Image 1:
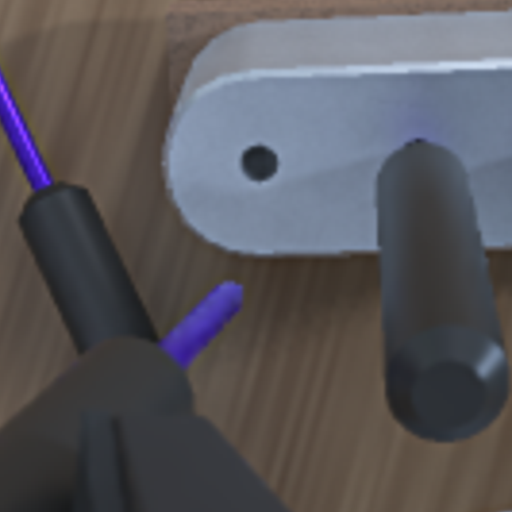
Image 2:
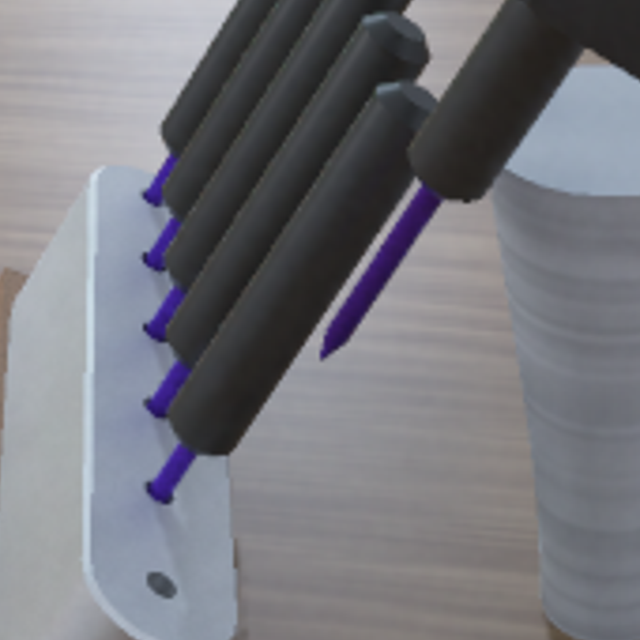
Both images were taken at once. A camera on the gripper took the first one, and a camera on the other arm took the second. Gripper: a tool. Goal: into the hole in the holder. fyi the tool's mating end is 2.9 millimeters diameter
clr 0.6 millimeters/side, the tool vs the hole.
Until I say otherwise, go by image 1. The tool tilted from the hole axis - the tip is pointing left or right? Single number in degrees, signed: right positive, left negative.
12

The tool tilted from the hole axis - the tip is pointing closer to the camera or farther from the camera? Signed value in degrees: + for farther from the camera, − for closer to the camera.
3

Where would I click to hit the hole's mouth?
(259, 163)

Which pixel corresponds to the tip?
(239, 286)

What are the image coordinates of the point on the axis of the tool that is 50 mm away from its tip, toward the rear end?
(42, 489)

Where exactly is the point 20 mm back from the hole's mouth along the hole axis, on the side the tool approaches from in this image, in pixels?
(249, 221)

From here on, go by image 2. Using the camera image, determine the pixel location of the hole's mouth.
(161, 584)

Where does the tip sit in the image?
(320, 359)

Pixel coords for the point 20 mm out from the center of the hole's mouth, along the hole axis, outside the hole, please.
(243, 462)

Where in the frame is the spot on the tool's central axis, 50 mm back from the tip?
(530, 46)

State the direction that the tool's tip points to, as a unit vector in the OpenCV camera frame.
[-0.42, 0.73, 0.53]

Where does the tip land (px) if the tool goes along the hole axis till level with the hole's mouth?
(167, 587)

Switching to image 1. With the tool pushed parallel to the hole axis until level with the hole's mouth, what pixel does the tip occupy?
(258, 170)

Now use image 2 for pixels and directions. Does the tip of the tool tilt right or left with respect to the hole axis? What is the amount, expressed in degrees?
0°
